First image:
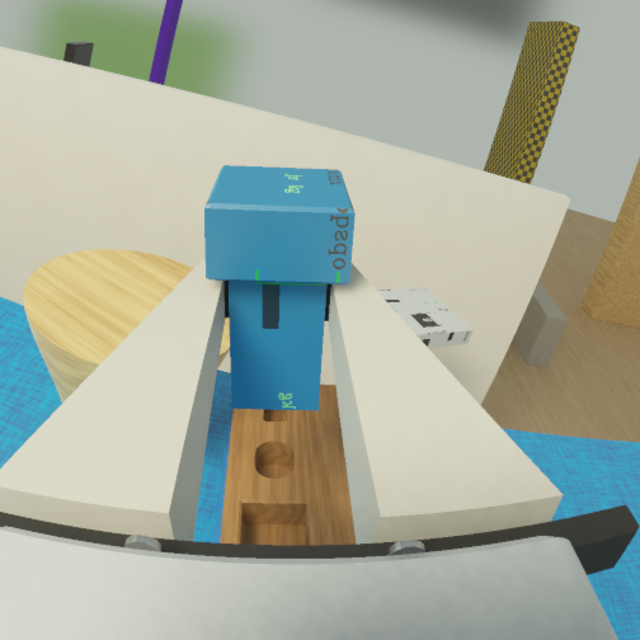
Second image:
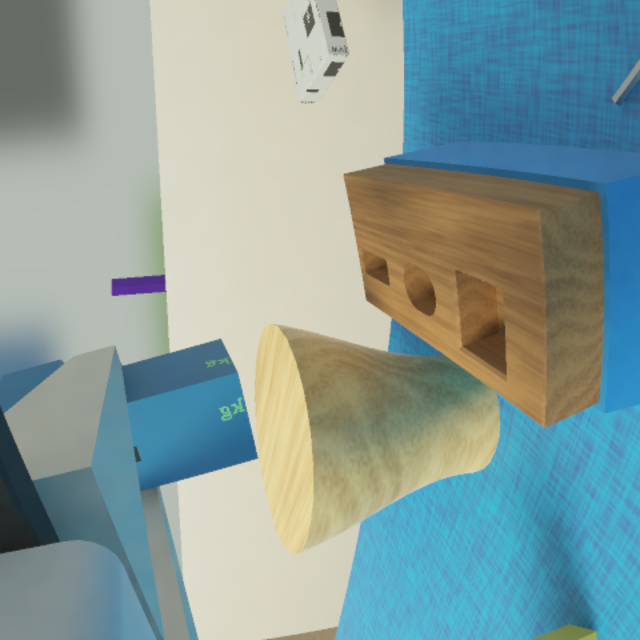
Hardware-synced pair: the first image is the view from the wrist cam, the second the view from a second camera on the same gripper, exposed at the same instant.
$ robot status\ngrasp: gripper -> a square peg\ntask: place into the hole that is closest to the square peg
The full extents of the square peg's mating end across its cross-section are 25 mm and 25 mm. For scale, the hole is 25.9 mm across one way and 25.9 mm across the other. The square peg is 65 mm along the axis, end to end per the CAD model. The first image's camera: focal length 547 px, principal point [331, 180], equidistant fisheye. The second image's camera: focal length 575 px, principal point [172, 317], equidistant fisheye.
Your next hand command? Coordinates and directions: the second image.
It's lined up and straight, so push it straight in.

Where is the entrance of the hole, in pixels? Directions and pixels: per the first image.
[274, 526]

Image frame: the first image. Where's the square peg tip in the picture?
[275, 383]

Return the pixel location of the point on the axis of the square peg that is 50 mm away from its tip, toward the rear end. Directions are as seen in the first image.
[278, 236]

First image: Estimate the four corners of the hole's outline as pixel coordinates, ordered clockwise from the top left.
[242, 501], [306, 502], [309, 552], [239, 551]

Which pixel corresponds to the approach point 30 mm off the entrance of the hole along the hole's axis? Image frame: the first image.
[274, 477]

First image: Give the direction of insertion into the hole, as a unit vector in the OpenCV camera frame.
[-0.06, 0.96, 0.29]

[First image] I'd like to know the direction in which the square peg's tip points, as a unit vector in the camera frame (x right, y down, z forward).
[-0.06, 0.96, 0.29]

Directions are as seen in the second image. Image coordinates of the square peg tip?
[239, 396]

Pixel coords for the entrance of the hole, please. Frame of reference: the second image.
[478, 321]

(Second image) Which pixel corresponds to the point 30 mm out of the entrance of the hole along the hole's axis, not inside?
[389, 351]

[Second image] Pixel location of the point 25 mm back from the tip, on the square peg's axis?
[148, 421]

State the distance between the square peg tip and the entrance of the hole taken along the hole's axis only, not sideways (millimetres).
73.8 mm

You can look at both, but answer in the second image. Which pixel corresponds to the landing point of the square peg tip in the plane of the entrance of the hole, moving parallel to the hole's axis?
[478, 321]

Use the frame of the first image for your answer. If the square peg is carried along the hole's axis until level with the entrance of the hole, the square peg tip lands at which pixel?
[274, 526]
